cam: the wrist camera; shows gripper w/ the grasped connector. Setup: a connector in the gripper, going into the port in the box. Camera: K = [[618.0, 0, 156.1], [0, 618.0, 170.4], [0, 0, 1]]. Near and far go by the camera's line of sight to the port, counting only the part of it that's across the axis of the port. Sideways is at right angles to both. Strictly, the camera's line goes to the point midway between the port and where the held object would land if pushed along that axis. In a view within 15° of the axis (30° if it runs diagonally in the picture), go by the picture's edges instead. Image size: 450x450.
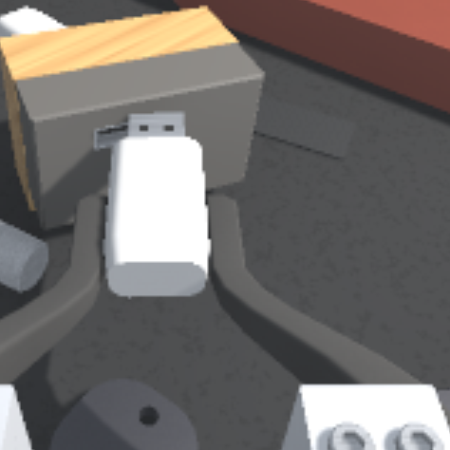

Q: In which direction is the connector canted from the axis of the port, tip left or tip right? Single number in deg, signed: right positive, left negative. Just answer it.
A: 19

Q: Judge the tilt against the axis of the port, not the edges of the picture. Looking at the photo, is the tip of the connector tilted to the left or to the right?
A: To the right.

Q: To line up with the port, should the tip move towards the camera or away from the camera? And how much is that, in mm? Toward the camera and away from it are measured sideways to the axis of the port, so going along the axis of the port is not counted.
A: 0.3 mm away

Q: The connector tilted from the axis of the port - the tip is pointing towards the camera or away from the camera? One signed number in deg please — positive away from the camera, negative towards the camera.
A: 11

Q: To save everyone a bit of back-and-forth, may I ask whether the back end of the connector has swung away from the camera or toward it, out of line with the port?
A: Toward

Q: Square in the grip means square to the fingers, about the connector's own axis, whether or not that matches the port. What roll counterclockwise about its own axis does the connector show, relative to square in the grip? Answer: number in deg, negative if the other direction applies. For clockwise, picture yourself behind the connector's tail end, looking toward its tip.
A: 1
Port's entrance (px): [121, 134]
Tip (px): [156, 120]
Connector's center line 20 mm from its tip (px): [156, 180]
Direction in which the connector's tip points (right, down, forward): [0.00, -0.66, 0.75]
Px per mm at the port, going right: 4.4
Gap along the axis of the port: 2.3 mm
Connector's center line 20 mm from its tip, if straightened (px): [193, 179]
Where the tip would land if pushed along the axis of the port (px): [152, 114]
